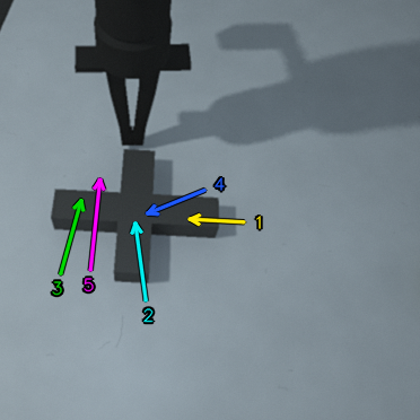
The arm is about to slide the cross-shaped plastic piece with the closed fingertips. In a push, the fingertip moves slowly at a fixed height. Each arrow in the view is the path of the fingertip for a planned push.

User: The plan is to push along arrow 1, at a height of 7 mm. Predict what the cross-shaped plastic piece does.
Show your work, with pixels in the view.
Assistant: The push goes from (243, 222) to (190, 219).
In the view, it goes mostly left.
The center of mass is at (135, 213).
The push's line passes through the center of mass.
Pushing left, through the center of mass, slides it with almost no turn.
Answer: It slides along with almost no turn.
